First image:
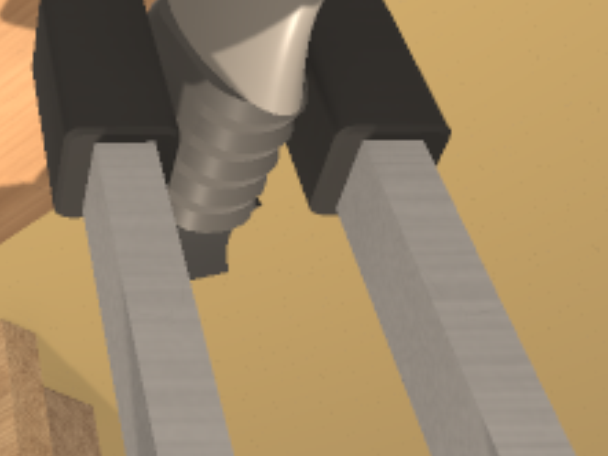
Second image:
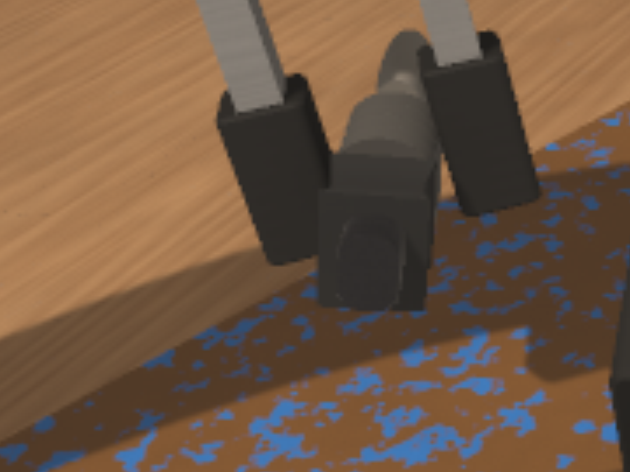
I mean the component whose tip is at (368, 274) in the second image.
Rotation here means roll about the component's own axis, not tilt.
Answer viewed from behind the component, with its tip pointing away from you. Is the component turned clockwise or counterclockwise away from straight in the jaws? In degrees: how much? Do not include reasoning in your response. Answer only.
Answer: counterclockwise, 17°
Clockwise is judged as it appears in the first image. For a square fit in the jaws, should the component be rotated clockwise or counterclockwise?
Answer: clockwise
